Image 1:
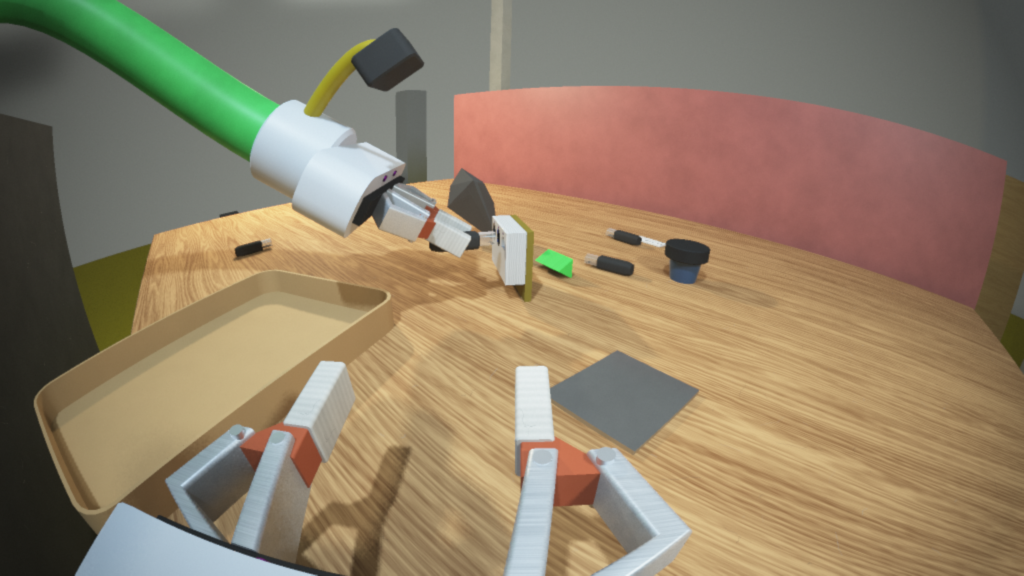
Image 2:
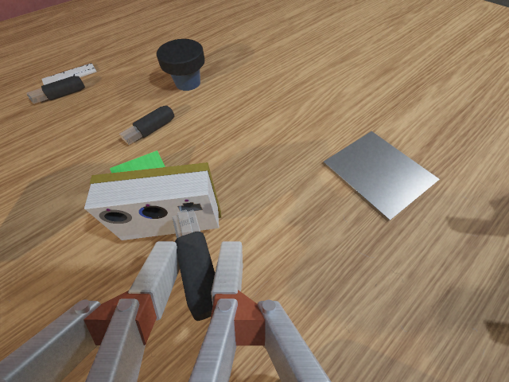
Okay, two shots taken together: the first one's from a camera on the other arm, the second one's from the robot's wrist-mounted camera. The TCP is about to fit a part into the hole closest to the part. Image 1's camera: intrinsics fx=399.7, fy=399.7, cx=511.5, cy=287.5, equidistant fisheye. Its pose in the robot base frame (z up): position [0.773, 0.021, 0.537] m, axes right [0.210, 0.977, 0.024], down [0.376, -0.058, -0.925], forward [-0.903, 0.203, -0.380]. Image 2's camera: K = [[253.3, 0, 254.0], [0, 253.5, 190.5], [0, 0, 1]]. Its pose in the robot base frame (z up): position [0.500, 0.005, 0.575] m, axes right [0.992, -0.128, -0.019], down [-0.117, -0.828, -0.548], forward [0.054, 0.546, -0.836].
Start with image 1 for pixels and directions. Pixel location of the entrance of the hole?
(503, 243)
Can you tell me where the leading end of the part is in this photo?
(494, 238)
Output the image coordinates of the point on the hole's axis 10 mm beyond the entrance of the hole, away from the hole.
(490, 244)
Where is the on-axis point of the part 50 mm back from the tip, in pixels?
(433, 243)
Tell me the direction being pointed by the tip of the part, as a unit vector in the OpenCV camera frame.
[0.90, -0.11, 0.42]
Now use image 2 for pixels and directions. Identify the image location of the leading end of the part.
(184, 215)
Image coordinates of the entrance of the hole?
(190, 208)
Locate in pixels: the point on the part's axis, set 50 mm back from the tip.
(207, 308)
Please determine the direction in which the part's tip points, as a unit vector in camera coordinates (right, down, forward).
[-0.35, -0.76, 0.55]
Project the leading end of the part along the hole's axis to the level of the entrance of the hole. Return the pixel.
(184, 205)
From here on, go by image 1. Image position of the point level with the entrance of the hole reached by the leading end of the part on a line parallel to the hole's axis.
(502, 238)
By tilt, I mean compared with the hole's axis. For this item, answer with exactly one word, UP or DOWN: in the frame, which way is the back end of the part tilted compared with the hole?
DOWN
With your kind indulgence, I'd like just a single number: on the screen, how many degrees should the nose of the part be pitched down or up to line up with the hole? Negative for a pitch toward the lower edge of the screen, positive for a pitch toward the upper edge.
-1.6°
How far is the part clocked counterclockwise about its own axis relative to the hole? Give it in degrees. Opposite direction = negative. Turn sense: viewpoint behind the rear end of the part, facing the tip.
0.0
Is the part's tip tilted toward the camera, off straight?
No.
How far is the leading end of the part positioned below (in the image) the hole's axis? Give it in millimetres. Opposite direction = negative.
-4.4
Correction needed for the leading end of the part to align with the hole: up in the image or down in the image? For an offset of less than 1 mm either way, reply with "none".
down
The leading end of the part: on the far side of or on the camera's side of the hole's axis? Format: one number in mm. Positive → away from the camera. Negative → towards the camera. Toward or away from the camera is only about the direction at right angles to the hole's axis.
1.1
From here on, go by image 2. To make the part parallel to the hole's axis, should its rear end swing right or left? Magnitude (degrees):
left, 12.3°
